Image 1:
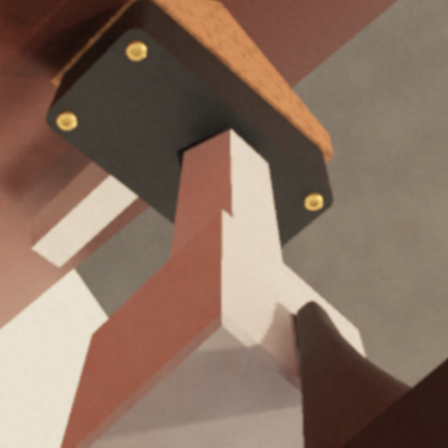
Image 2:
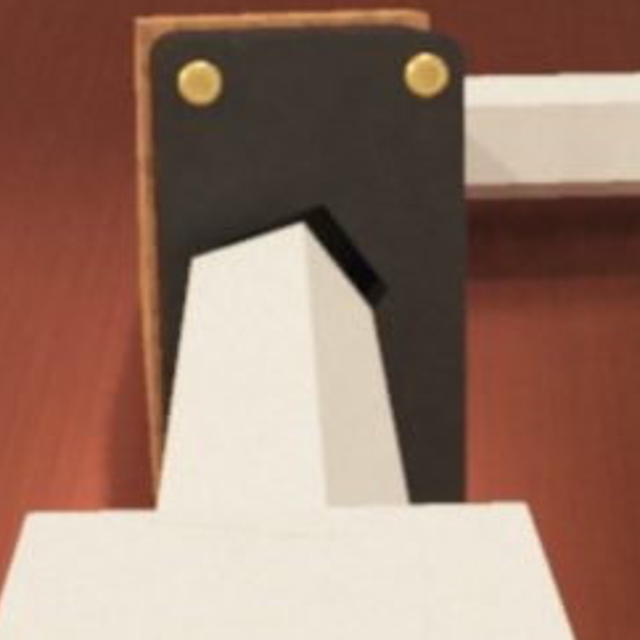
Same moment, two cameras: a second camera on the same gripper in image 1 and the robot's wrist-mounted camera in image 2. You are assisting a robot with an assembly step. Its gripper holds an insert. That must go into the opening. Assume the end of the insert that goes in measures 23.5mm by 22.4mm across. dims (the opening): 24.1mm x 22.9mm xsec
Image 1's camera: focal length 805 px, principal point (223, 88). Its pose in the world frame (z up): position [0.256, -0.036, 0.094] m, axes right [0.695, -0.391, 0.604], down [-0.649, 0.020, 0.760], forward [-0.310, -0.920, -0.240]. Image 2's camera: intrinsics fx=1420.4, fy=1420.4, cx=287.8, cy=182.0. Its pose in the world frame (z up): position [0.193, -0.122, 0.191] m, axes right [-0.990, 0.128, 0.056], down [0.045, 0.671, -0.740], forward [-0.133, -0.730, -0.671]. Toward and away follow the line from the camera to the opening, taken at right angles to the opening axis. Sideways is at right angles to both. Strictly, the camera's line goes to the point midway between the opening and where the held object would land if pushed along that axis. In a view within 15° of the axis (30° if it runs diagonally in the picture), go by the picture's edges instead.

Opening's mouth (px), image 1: (215, 167)
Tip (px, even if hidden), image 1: (224, 169)
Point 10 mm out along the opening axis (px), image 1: (215, 186)
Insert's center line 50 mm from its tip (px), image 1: (224, 251)
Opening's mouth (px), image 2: (295, 294)
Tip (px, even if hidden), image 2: (273, 308)
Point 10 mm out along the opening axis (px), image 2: (307, 313)
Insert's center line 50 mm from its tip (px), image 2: (277, 502)
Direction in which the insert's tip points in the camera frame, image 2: [-0.02, -0.28, 0.96]
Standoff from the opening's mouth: 5.6 mm
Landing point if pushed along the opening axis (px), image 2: (268, 298)
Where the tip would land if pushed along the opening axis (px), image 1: (224, 158)
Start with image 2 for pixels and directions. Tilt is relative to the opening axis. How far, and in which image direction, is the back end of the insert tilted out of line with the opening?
10° to the left
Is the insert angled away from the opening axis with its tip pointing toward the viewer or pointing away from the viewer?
Toward
